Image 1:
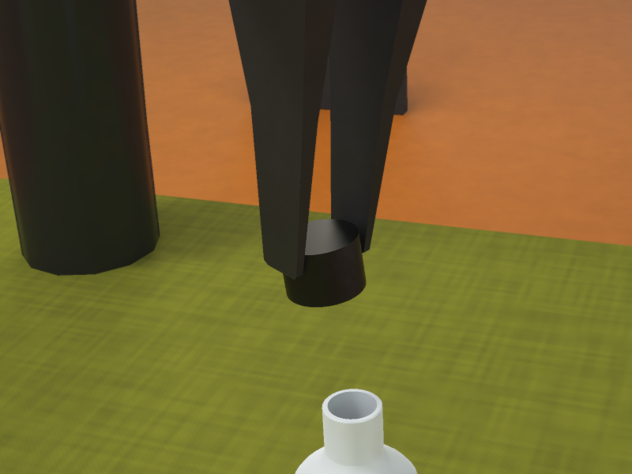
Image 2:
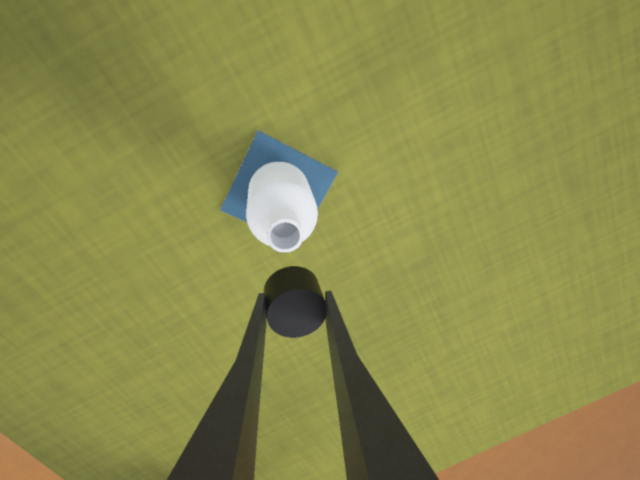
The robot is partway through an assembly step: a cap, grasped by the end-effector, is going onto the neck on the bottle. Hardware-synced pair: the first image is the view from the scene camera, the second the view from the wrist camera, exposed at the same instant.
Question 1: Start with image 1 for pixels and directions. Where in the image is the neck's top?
[352, 405]
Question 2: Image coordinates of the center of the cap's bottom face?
[326, 288]
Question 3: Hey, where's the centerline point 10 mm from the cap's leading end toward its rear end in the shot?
[321, 257]
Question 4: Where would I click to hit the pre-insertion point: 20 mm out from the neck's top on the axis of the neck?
[349, 346]
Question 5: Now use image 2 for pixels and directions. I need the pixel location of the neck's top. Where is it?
[285, 236]
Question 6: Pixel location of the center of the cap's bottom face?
[291, 289]
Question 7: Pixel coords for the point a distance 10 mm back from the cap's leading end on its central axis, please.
[294, 304]
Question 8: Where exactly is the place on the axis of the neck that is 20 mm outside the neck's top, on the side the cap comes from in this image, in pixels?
[287, 254]
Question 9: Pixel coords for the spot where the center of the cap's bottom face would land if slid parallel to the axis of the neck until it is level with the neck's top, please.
[286, 251]
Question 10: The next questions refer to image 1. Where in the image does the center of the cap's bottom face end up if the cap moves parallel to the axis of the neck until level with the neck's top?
[332, 394]
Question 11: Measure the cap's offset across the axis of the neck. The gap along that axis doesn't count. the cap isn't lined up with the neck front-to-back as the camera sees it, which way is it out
back, away from the camera
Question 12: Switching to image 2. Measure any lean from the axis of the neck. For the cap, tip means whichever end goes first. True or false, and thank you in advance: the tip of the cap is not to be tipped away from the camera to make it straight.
False
